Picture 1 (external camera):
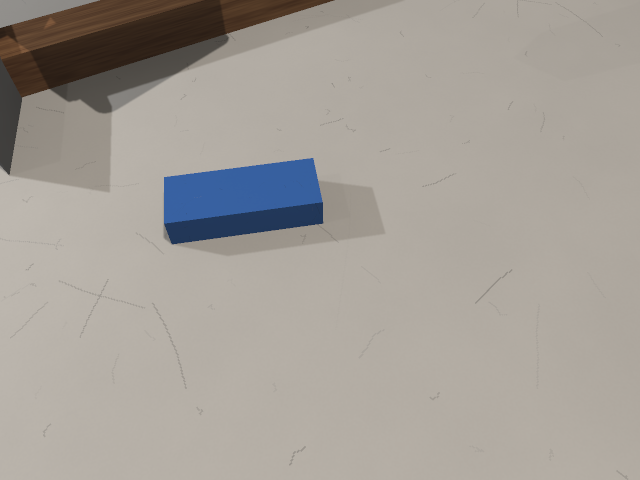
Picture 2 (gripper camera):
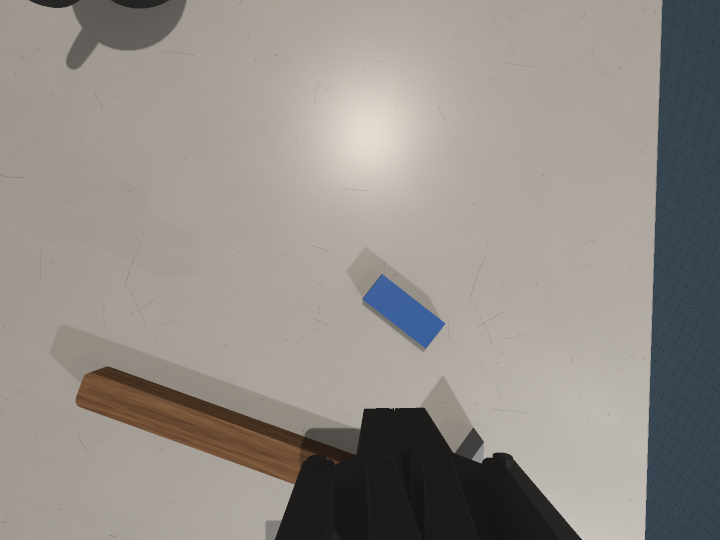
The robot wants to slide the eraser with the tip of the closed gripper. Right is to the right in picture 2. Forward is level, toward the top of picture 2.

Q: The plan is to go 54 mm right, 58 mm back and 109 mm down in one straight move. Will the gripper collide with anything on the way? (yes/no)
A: no
